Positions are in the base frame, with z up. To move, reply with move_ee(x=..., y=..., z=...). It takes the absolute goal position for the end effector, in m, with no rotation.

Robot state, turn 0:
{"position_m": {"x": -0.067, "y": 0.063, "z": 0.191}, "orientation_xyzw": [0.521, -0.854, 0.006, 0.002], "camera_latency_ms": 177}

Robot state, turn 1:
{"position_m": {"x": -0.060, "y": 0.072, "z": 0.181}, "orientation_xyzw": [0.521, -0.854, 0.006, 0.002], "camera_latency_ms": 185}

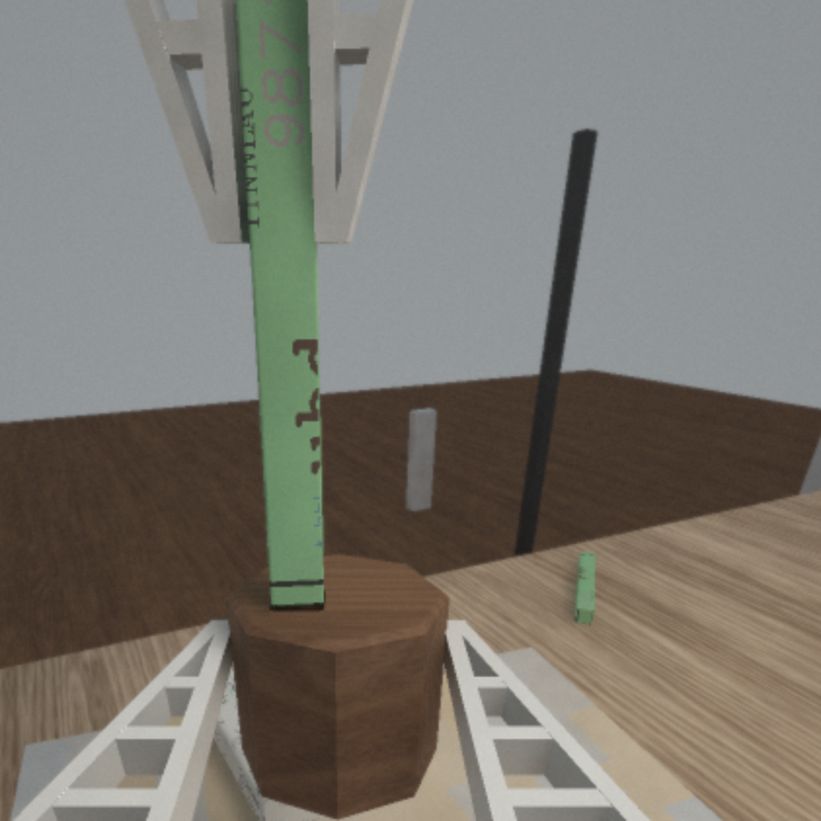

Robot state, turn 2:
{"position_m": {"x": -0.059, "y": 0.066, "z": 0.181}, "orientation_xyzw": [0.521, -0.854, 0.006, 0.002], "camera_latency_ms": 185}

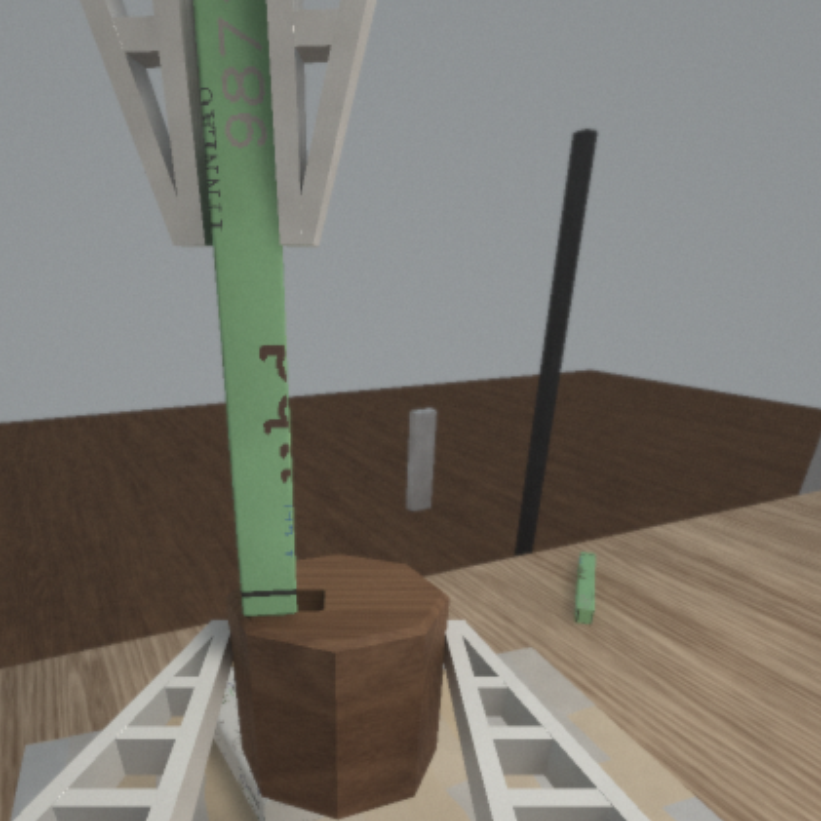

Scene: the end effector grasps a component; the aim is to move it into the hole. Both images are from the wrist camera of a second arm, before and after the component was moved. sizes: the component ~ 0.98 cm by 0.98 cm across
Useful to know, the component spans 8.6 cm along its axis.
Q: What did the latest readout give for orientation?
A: [0.521, -0.854, 0.006, 0.002]
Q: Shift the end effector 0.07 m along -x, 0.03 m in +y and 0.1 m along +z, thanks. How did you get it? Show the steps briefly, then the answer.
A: Now at {"x": -0.059, "y": 0.066, "z": 0.181}
Move by {"x": -0.070, "y": 0.030, "z": 0.100}
x: -0.059 - 0.070 = -0.129
y: 0.066 + 0.030 = 0.096
z: 0.181 + 0.100 = 0.281
Final answer: move_ee(x=-0.129, y=0.096, z=0.281)
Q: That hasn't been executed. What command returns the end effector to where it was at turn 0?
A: move_ee(x=-0.067, y=0.063, z=0.191)
